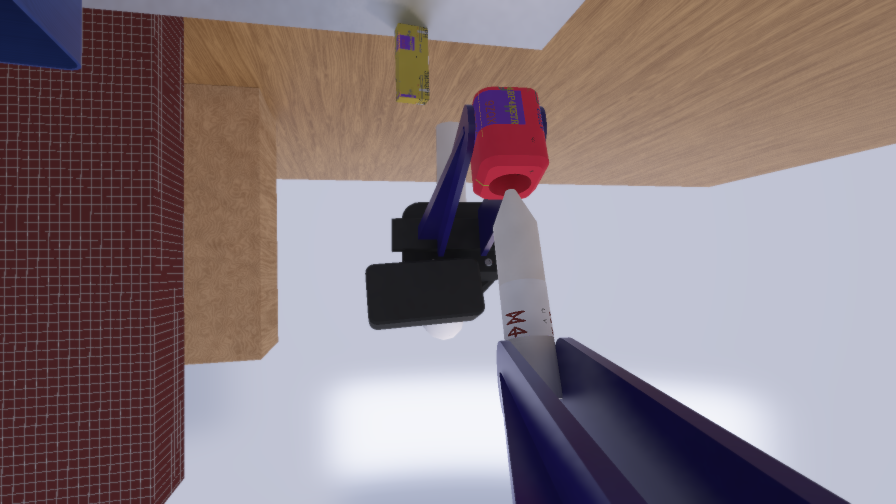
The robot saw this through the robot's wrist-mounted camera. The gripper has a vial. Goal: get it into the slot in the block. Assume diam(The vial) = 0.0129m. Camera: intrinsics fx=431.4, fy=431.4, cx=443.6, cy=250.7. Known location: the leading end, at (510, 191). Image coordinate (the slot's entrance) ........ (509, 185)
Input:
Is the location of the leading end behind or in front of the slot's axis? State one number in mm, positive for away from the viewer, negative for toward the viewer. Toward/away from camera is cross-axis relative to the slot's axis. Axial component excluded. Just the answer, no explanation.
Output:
-15
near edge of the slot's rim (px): (508, 174)
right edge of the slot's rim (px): (531, 182)
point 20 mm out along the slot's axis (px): (516, 238)
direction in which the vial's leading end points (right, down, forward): [-0.05, -0.92, 0.38]
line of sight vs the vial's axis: 61°
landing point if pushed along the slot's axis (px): (506, 161)
